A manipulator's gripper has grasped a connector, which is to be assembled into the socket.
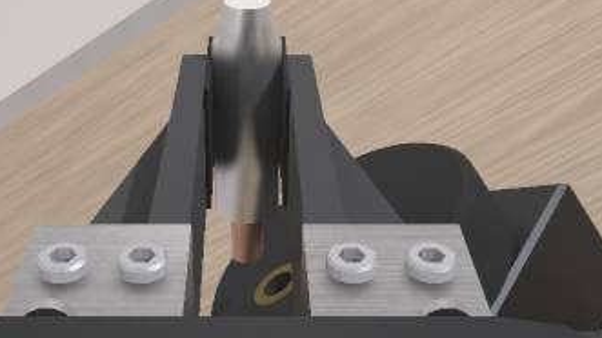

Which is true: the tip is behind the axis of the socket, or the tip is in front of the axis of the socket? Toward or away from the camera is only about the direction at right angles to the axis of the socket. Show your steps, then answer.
Tip at (246, 258), socket at (278, 283)
Gap along the axis ≈ 6.1 mm
Pushed straight in, it lands at (265, 282)
Its miss has a component of 8.9 px away from the viewer
Scale that way ≈ 2.53 px/mm
Offset = 8.9 / 2.53 = 3.5 mm
So: Behind

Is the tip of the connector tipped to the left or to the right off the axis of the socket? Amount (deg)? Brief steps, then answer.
Tip at (246, 258)
30 mm back along its center line: (246, 108)
If it were straight, that would be at (146, 130)
The difference has a component of 91.3 px to the right
At about 5.98 px/mm, that's 91.3 / 5.98 = 15.3 mm
Its top leans asin(15.3 / 30) = 31° that way, so its tip points to the left
So: Left, 31 degrees

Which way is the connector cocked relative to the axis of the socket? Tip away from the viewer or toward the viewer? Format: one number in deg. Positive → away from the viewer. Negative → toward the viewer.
17
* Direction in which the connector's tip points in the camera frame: [0.00, 0.89, 0.45]
